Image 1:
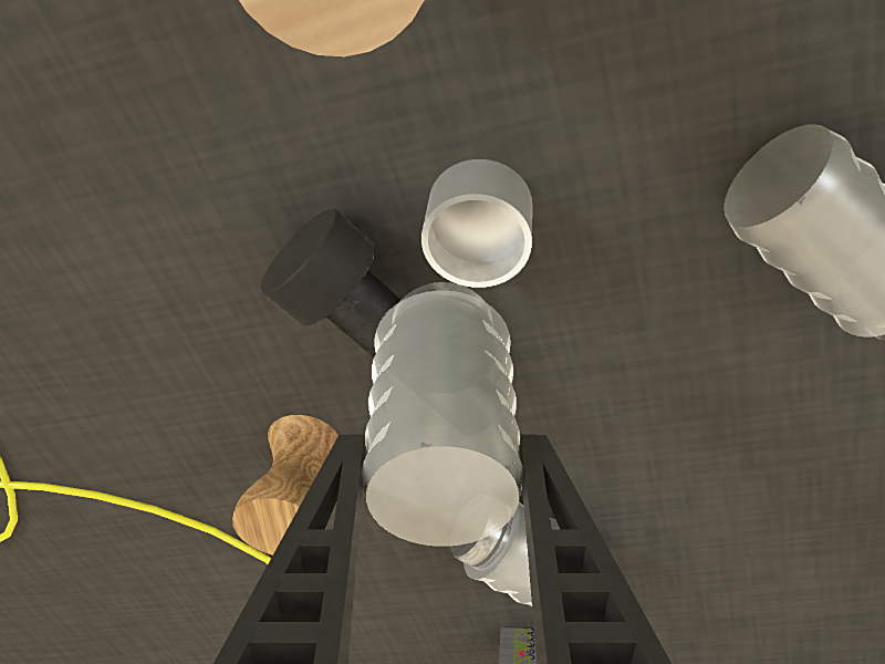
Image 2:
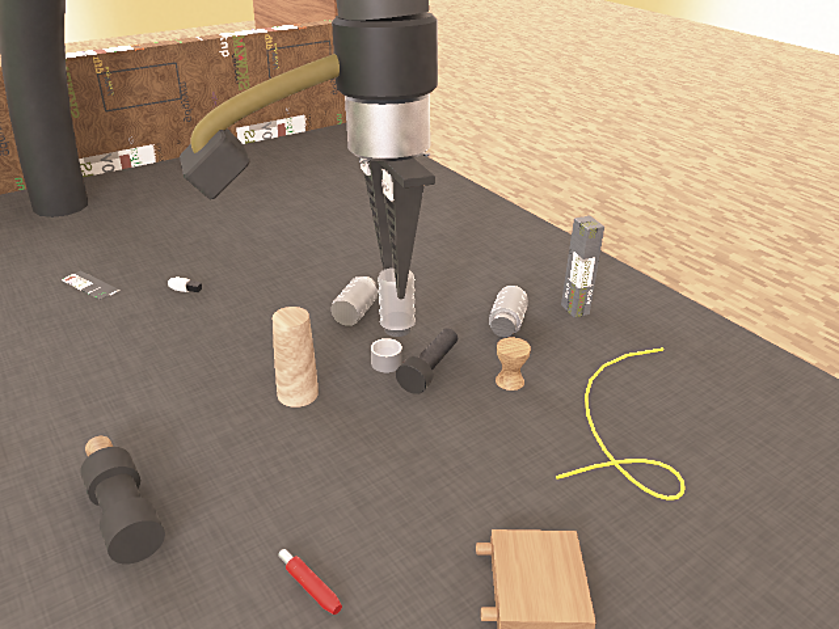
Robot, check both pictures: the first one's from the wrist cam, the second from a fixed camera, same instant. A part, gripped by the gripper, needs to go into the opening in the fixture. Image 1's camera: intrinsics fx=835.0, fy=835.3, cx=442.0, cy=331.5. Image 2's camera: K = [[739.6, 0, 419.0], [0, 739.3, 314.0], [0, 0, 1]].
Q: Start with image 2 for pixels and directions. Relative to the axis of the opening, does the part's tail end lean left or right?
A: left
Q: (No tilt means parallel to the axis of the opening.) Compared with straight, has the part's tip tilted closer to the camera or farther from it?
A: Closer to the camera.
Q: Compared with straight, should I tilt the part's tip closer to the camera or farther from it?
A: Farther from the camera.
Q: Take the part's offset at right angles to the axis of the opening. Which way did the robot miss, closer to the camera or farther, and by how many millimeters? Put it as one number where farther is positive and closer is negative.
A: -3.2 mm
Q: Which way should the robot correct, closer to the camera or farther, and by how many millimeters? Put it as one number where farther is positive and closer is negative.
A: +3.2 mm
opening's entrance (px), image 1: x=476, y=242
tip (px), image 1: x=442, y=321
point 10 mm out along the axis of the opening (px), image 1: x=473, y=268
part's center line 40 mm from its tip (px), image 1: x=442, y=462
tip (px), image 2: x=398, y=330
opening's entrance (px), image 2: x=386, y=347
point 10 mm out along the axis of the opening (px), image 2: x=386, y=337
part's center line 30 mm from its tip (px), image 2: x=396, y=296
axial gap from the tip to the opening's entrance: 18.9 mm
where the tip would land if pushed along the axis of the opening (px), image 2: x=397, y=349
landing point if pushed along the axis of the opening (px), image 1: x=450, y=270
